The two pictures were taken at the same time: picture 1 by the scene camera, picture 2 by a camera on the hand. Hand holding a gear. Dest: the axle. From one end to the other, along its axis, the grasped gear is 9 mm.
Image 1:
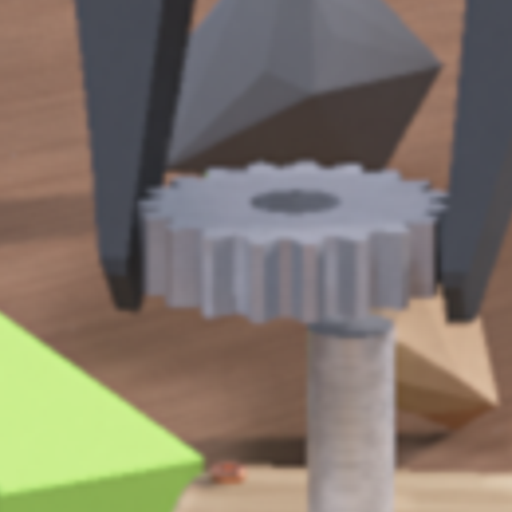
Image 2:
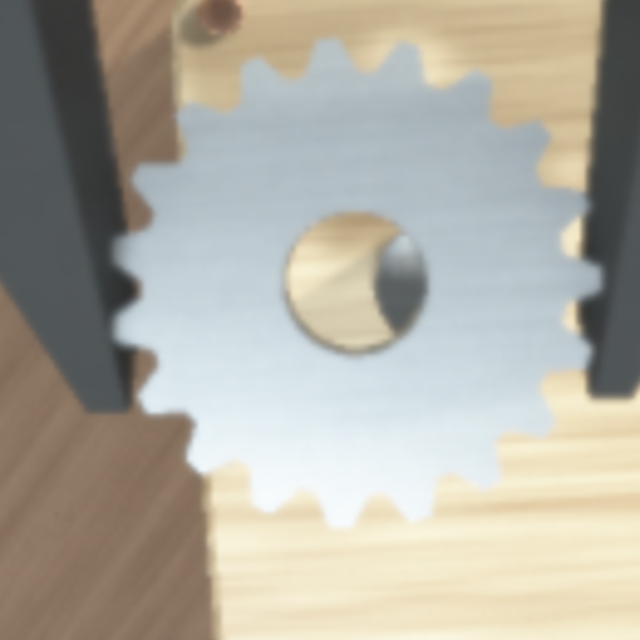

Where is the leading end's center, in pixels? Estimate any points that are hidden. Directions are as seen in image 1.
(295, 277)
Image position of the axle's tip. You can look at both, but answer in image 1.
(351, 325)
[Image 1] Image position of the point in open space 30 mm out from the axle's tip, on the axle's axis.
(352, 74)
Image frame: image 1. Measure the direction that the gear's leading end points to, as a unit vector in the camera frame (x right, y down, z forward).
[-0.02, 0.97, 0.23]
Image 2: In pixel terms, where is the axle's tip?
(436, 287)
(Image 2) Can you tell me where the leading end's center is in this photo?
(355, 279)
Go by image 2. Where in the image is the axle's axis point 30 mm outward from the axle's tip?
(461, 304)
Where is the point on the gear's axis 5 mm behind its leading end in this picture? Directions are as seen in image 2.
(355, 281)
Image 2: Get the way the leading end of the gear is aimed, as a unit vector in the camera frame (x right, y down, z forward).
[0.08, -0.11, 0.99]
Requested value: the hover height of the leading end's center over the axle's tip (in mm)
5.3
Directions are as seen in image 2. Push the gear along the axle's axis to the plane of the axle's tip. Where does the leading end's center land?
(355, 277)
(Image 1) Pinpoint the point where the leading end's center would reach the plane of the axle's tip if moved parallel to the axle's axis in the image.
(295, 320)
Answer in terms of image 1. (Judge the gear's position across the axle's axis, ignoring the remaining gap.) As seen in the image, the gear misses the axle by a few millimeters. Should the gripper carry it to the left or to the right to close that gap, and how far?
To the right, 6.4 mm
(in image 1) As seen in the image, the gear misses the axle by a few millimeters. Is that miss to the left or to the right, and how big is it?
To the left, 6.4 mm
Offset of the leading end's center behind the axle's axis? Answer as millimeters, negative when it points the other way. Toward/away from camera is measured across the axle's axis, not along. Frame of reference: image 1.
2.0
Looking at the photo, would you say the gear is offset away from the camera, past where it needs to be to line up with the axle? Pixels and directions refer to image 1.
Yes
